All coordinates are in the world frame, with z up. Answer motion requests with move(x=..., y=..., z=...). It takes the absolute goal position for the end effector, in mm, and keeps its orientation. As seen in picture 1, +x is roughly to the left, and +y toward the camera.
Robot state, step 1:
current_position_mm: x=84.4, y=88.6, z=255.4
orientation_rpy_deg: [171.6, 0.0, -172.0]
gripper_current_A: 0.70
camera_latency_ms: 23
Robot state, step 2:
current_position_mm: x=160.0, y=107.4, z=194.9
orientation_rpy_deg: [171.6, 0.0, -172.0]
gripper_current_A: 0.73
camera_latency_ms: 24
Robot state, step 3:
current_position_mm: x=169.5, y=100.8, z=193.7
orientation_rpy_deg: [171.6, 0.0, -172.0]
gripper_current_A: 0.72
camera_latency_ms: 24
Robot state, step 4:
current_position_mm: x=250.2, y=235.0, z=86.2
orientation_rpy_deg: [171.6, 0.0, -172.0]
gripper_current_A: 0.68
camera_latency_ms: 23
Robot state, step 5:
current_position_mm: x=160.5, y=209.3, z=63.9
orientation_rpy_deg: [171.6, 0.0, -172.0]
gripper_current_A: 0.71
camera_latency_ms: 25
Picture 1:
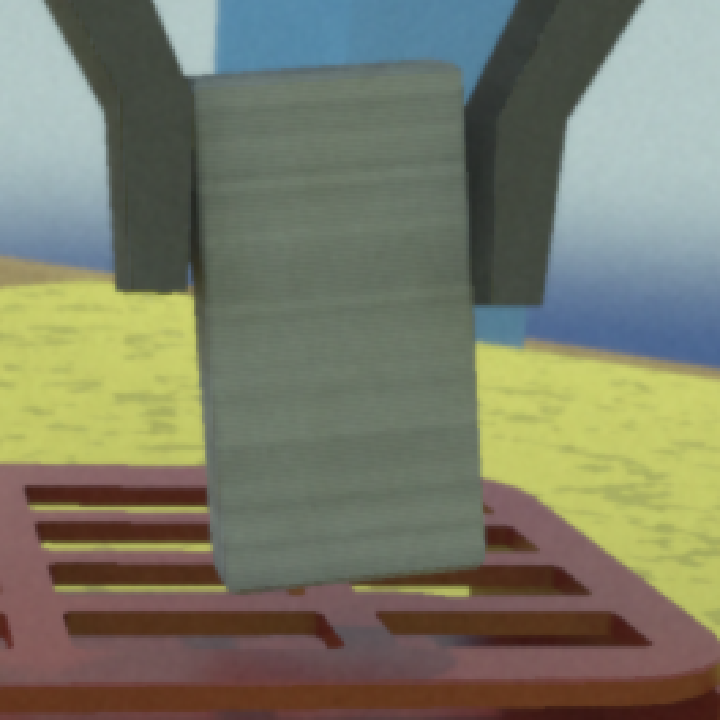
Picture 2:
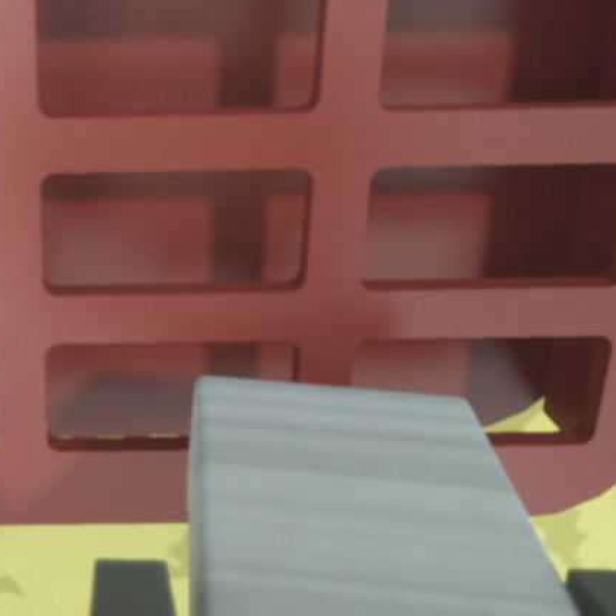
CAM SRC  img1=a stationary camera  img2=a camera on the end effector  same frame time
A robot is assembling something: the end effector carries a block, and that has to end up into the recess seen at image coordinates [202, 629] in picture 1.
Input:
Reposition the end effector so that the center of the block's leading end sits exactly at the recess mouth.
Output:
move(x=177.1, y=211.7, z=56.0)

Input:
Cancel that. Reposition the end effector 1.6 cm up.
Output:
move(x=160.5, y=209.3, z=79.9)
